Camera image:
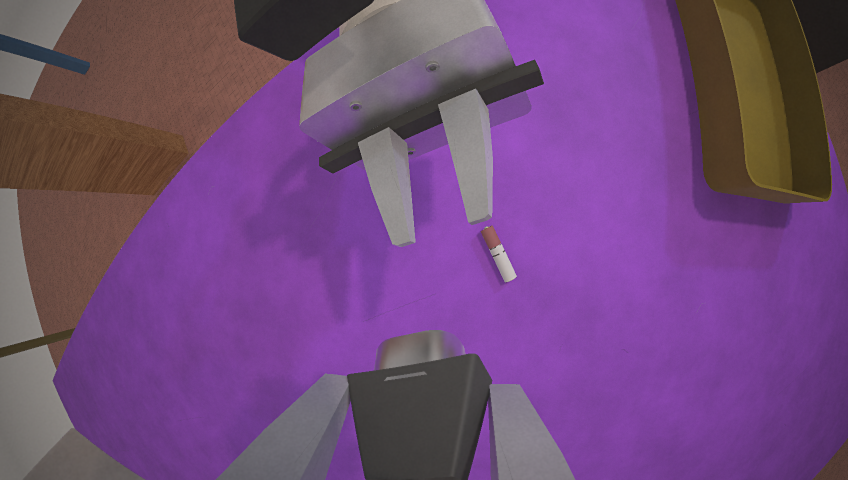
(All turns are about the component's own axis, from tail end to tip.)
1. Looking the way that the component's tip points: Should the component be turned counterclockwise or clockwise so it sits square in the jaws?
clockwise
